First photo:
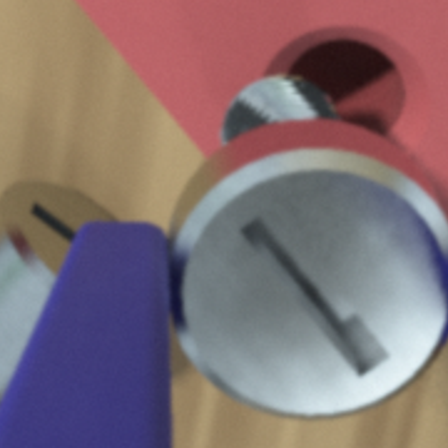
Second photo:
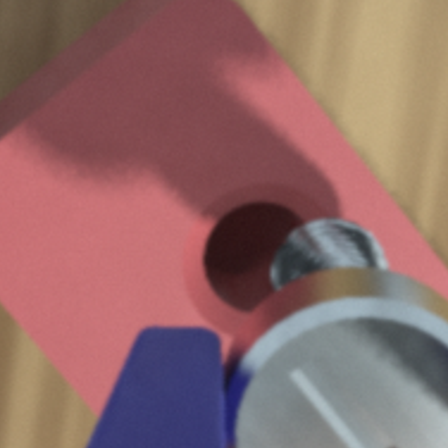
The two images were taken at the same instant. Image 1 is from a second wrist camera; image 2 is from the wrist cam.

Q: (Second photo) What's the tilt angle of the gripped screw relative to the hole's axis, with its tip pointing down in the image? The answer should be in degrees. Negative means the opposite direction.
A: -7
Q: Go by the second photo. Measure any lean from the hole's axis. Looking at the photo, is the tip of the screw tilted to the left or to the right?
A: To the right.
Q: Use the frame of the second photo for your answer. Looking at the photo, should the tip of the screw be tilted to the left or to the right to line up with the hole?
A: To the left.
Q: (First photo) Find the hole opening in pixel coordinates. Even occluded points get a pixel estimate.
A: (343, 105)
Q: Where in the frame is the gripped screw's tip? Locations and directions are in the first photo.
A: (280, 130)
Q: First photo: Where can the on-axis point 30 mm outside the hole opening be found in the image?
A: (341, 291)
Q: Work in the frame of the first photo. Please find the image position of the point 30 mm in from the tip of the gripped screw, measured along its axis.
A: (313, 282)
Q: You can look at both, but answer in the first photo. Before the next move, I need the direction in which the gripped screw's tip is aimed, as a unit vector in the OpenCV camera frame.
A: [0.02, -0.27, 0.96]
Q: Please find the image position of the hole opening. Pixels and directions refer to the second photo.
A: (263, 263)
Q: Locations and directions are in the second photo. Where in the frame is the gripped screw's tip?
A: (329, 271)
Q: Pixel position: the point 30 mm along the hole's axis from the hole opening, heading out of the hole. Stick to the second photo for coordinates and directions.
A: (321, 360)
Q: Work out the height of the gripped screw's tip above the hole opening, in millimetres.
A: 4.8 mm
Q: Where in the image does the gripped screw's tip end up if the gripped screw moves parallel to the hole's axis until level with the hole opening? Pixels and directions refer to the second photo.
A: (319, 258)
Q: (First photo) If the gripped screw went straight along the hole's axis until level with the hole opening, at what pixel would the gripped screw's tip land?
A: (282, 105)
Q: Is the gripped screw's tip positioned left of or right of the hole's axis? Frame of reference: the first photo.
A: left
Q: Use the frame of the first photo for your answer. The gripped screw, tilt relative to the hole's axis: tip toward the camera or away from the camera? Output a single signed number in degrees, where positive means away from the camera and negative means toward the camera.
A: 7
